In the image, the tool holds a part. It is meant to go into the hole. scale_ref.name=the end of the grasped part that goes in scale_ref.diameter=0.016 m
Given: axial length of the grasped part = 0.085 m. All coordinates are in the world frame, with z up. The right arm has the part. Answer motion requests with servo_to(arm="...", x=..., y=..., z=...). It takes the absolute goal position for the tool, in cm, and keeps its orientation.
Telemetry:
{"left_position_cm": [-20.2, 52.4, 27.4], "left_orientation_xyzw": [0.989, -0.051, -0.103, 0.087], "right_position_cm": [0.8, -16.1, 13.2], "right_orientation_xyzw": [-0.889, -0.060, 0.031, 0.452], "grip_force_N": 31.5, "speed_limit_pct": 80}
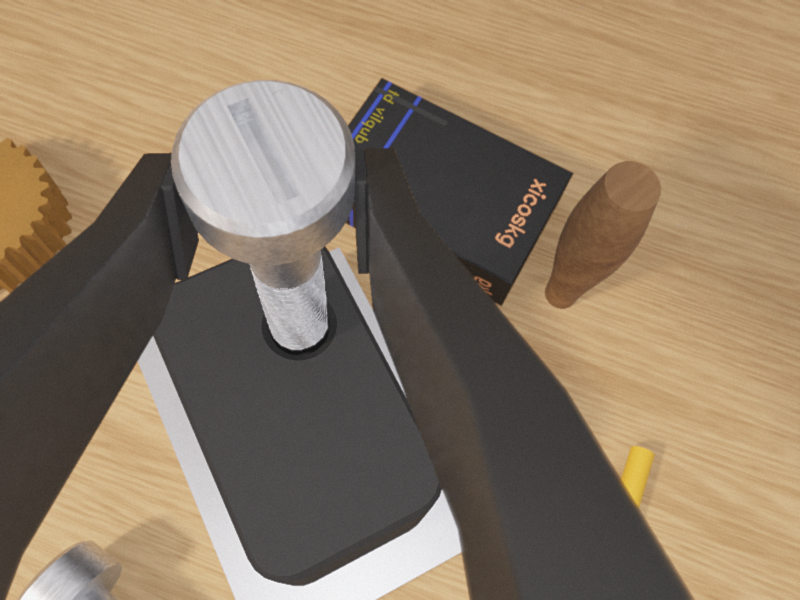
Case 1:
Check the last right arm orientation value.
[-0.889, -0.060, 0.031, 0.452]
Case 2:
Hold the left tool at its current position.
servo_to(arm="left", x=-20.2, y=52.4, z=27.4)
